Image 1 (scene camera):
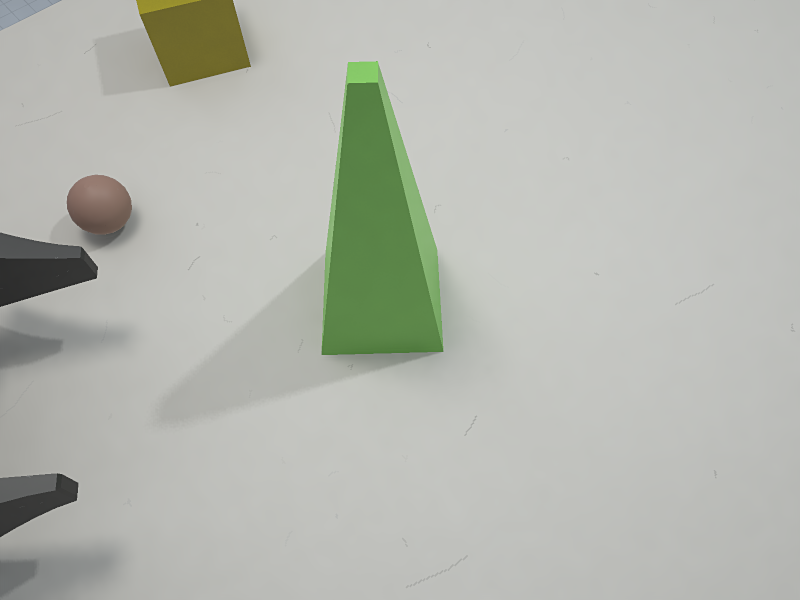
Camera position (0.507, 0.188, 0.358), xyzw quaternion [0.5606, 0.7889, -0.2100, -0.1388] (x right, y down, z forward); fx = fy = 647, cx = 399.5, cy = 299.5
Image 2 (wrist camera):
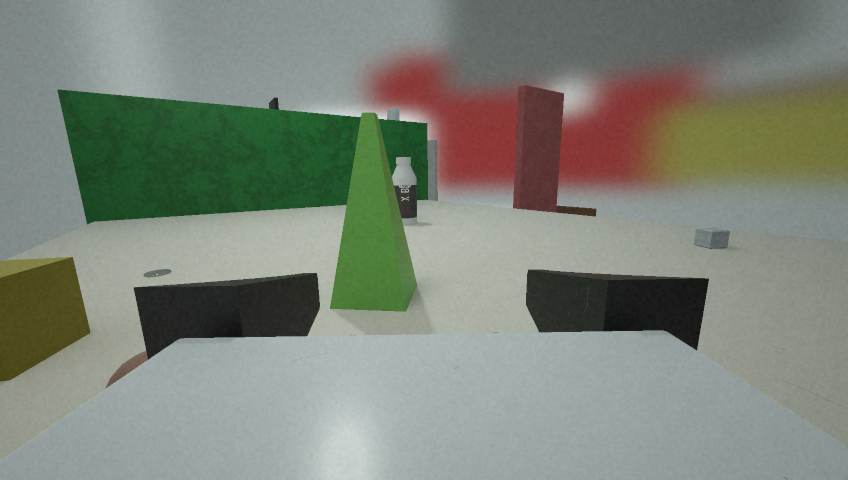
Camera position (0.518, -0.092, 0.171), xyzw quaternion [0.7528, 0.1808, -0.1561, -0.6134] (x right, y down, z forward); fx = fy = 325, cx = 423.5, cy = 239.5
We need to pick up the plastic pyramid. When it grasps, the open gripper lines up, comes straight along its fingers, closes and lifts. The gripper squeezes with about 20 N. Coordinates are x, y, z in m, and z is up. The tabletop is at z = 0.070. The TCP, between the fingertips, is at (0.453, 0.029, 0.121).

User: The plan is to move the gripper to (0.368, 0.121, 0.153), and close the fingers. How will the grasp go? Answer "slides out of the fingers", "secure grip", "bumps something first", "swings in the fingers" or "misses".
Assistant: secure grip
